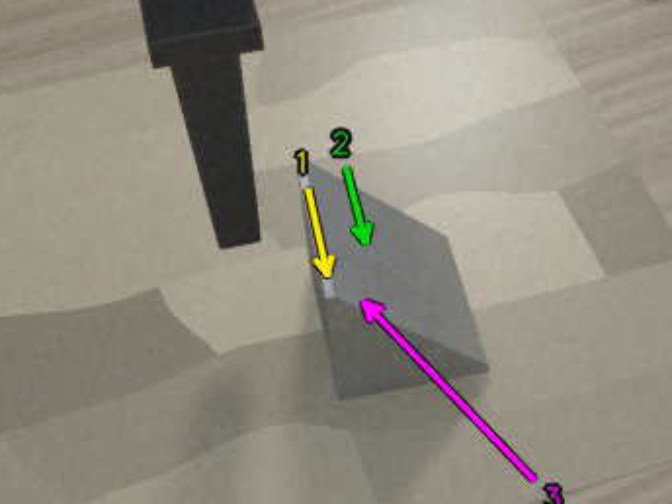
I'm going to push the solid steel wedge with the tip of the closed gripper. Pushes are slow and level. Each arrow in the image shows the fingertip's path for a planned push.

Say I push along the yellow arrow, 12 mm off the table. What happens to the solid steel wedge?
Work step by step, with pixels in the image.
The push goes from [308, 190] to [327, 274].
In the image, it goes mostly down.
The center of mass is at [372, 286]. Projected to the push's height, it's at [372, 295].
The push's line passes left of the center of mass.
Pushing down, left of the center of mass, turns it counterclockwise.
Answer: It slides, and turns counterclockwise by about 25° (seen from above).
